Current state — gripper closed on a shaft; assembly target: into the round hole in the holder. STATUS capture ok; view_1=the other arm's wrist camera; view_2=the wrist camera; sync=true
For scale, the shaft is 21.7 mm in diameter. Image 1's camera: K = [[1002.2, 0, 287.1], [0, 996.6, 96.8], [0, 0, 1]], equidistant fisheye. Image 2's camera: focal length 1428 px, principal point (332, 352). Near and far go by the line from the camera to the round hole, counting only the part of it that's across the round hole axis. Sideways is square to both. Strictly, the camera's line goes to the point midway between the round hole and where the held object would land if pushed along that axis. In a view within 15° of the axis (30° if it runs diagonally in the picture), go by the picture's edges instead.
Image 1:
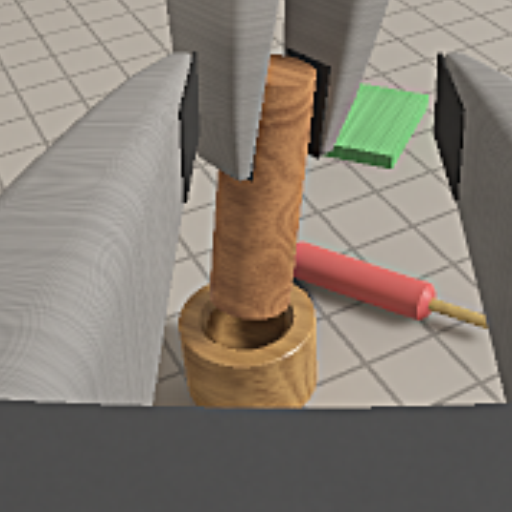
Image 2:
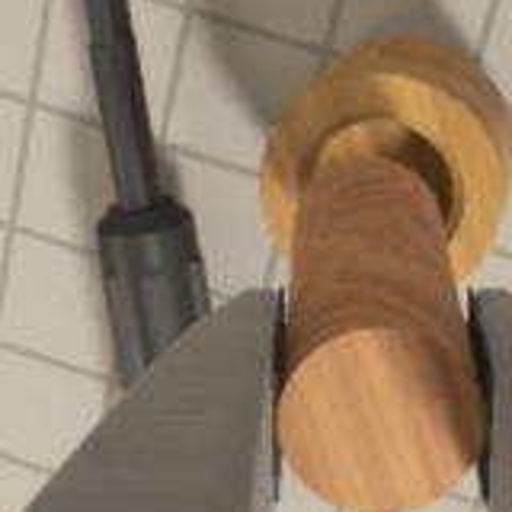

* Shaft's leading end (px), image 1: (249, 296)
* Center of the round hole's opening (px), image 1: (246, 317)
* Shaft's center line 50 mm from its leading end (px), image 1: (265, 126)
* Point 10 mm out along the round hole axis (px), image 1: (244, 290)
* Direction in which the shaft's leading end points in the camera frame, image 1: [-0.09, 0.92, 0.37]
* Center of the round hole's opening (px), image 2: (379, 195)
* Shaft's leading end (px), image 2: (367, 229)
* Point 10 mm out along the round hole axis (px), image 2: (367, 215)
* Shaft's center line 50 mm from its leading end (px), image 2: (377, 366)
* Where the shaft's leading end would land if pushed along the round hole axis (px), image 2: (378, 209)
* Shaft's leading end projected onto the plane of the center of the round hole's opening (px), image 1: (252, 321)
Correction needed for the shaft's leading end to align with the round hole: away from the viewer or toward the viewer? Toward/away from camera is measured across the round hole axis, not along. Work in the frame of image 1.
Away
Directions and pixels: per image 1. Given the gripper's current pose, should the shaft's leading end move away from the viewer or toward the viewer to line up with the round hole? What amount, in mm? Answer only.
Away, 1.9 mm
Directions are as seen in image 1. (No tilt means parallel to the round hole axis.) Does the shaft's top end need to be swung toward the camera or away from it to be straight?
The top end needs to be swung toward the camera.
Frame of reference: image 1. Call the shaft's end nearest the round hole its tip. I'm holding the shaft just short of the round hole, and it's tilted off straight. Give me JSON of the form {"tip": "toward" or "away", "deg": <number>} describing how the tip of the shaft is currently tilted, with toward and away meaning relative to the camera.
{"tip": "toward", "deg": 8}
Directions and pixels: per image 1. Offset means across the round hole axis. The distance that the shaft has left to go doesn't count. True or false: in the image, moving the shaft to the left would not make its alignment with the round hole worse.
True
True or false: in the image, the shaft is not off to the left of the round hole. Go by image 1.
True
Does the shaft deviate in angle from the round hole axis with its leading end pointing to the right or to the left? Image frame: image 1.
Left
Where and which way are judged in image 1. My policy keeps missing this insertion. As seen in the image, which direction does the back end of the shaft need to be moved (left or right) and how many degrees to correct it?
Left, 9 degrees
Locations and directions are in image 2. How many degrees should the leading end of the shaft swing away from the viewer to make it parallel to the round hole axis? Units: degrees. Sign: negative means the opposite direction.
-7
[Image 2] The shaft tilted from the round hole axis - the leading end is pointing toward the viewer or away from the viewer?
Away
